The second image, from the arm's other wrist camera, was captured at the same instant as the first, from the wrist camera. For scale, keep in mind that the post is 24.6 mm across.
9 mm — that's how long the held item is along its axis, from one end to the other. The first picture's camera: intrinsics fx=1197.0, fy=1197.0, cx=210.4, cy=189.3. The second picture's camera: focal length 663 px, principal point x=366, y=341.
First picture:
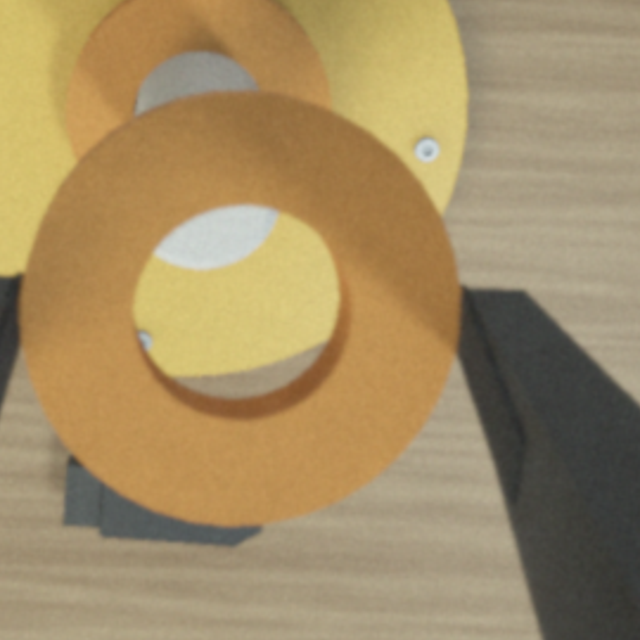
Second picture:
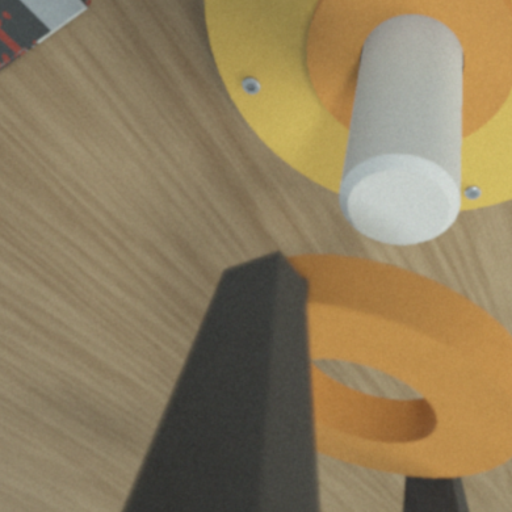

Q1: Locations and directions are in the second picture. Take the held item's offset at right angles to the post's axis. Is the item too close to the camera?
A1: Yes.
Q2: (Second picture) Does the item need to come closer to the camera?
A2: No.
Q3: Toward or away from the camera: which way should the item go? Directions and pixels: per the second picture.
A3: Away from the camera
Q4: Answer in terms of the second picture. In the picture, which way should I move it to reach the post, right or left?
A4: right
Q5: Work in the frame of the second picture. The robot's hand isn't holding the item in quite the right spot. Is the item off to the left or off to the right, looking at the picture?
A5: It's off to the left.
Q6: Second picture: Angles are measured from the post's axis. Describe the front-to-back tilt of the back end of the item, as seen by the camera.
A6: Leaning away from the camera
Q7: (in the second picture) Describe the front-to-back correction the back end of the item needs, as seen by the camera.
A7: Leaning toward the camera
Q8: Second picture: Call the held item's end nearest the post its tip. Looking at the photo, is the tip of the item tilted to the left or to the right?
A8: To the right.
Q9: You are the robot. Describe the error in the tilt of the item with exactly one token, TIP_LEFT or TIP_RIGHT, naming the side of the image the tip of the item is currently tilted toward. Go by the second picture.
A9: TIP_RIGHT
